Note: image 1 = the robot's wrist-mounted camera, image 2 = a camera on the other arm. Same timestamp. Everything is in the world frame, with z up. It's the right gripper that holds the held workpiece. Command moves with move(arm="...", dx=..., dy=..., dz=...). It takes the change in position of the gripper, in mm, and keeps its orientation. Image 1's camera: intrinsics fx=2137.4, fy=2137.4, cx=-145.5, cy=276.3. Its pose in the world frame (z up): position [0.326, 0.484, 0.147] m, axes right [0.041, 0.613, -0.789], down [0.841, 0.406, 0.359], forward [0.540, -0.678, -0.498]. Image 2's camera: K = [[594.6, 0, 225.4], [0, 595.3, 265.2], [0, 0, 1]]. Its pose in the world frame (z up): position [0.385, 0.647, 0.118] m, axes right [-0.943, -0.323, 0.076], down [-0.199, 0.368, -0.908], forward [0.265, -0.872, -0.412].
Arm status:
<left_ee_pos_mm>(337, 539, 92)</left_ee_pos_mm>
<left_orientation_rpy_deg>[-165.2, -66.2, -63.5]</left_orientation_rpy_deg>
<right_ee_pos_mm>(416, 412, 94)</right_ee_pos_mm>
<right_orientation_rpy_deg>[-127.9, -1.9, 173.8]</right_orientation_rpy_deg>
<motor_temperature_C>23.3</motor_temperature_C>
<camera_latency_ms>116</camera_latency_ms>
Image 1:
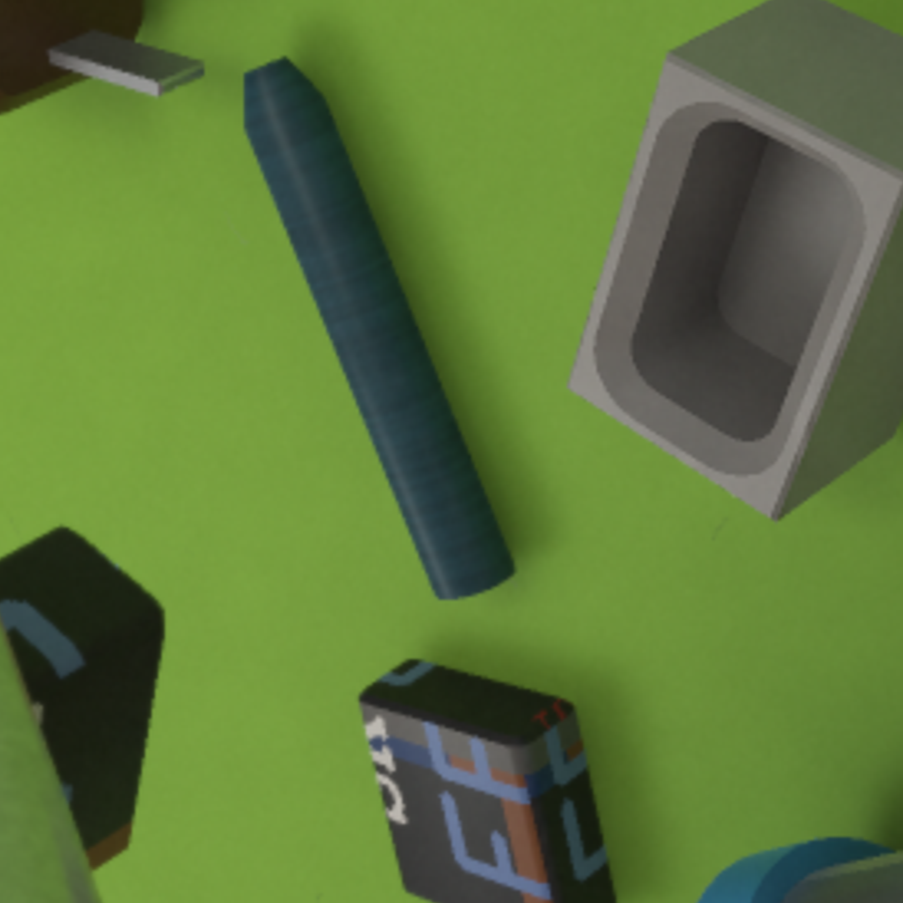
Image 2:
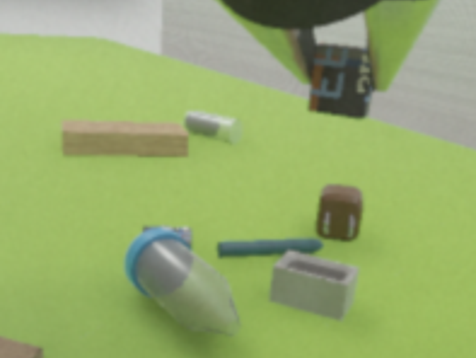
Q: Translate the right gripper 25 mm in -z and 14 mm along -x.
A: move(arm="right", dx=-14, dy=0, dz=-25)
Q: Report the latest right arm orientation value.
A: [-127.9, -1.9, 173.8]
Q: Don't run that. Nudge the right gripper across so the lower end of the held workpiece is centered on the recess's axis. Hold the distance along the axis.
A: move(arm="right", dx=-1, dy=0, dz=0)
